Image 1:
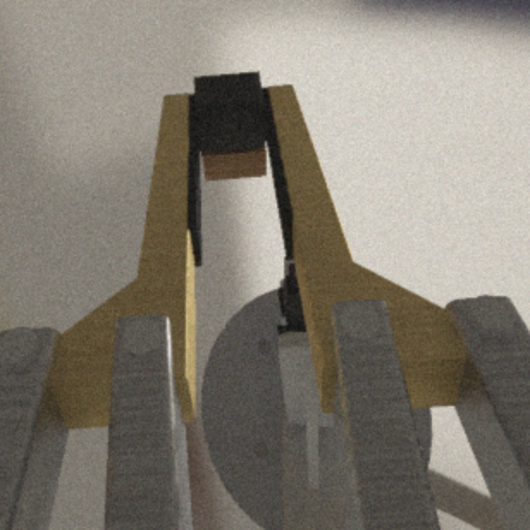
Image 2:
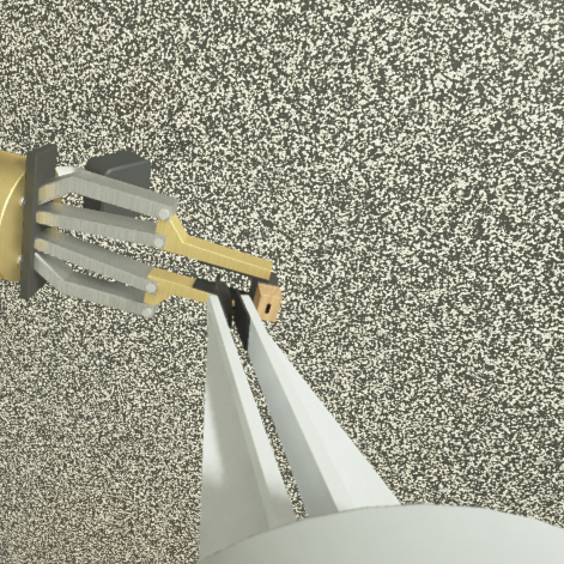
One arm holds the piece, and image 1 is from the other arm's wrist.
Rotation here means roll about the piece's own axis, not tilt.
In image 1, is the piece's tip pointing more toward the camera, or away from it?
toward

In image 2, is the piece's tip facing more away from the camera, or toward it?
away

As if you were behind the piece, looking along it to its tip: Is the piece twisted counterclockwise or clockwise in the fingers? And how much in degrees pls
5° clockwise

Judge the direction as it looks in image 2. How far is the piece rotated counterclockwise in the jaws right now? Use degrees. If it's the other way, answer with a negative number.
-5
